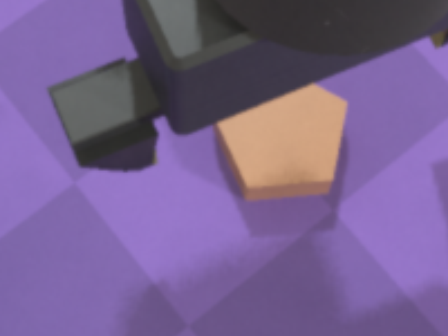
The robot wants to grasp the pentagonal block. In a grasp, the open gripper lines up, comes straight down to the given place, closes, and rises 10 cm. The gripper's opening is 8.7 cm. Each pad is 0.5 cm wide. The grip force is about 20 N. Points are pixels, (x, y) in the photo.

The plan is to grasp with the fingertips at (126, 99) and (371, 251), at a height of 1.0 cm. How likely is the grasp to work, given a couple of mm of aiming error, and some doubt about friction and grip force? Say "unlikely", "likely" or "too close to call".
unlikely
